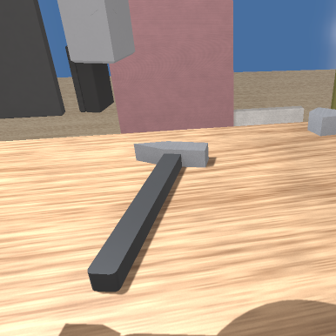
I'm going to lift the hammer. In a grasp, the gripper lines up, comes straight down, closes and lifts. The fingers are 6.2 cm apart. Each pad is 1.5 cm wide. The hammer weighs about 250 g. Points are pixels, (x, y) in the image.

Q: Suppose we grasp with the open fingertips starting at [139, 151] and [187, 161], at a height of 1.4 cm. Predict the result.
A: A finger hits the hammer on the way in.
